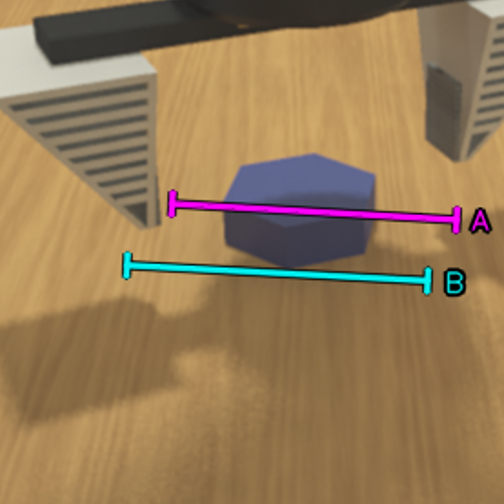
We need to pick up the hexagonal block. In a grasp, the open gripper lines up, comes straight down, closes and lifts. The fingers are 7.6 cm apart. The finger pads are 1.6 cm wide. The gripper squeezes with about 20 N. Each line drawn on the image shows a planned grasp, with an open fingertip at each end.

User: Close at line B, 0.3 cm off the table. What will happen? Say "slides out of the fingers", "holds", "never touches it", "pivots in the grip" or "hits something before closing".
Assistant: slides out of the fingers
